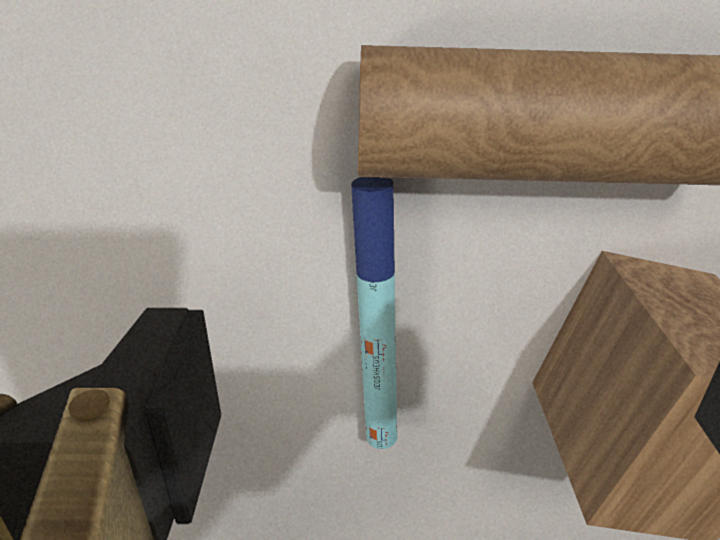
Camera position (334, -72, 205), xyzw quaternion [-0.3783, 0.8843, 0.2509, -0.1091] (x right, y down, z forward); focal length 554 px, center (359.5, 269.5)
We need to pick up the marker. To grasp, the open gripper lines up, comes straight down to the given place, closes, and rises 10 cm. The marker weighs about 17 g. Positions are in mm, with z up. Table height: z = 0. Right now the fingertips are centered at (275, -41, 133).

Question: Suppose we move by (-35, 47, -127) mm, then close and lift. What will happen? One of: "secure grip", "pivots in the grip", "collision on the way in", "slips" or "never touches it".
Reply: secure grip

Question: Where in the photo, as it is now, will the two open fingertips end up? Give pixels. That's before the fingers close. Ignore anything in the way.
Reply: (275, 266) and (479, 267)
